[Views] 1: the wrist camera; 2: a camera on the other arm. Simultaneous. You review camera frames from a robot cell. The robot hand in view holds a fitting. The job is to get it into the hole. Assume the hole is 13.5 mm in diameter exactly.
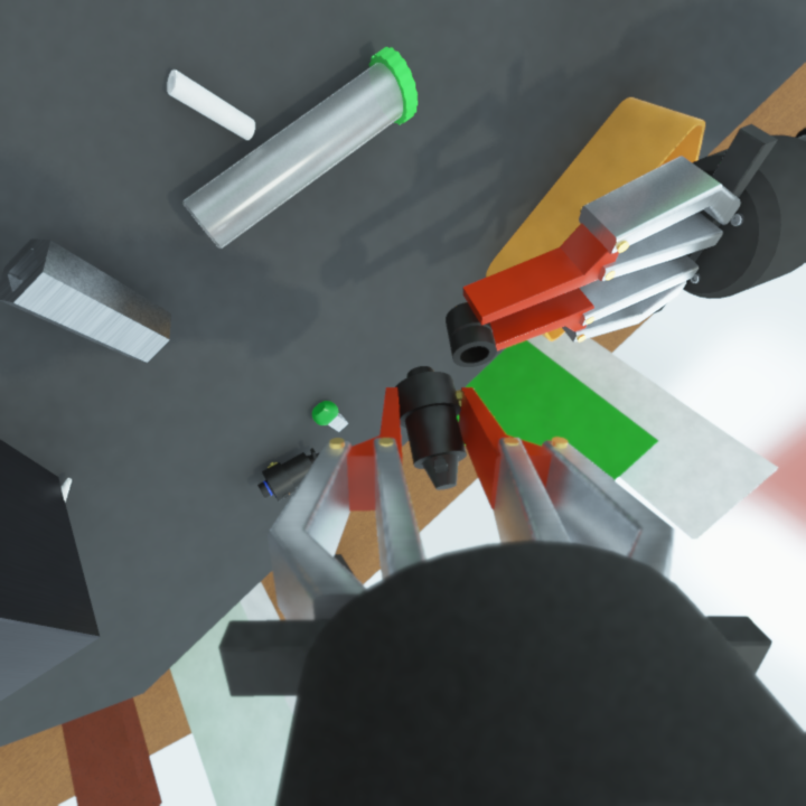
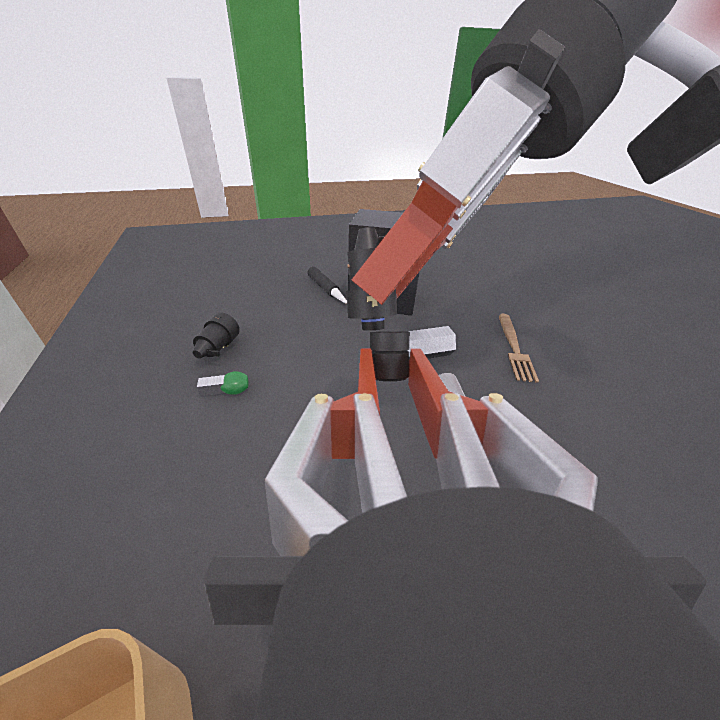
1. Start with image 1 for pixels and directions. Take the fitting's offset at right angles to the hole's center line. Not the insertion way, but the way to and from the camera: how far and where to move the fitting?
5.0 mm closer to the camera
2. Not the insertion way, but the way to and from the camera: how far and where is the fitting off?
5.0 mm too far from the camera
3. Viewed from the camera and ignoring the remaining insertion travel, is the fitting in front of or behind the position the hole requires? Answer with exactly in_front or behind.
behind
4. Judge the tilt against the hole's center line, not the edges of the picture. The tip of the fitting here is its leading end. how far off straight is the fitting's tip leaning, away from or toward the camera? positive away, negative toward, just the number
-4°
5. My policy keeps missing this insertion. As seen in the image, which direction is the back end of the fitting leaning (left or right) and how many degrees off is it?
Right, 4 degrees
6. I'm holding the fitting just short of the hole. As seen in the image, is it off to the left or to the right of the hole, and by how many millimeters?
To the left, 26.3 mm
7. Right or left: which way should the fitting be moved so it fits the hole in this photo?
right
